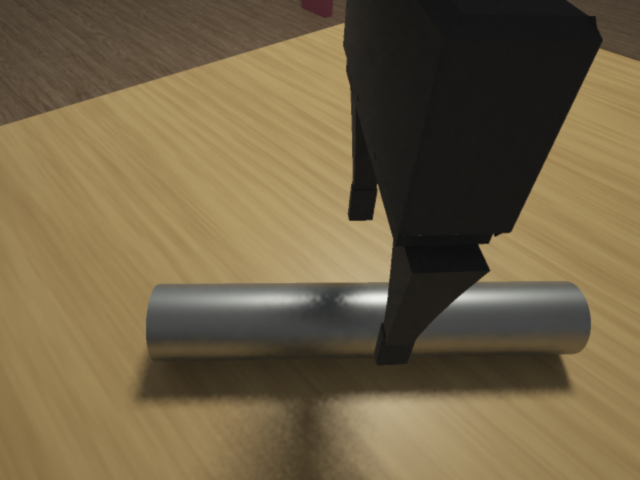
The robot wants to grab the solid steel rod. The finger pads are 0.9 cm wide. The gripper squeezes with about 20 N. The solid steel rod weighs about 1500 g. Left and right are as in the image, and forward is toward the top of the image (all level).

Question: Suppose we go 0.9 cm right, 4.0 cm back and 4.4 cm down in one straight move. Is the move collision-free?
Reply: No
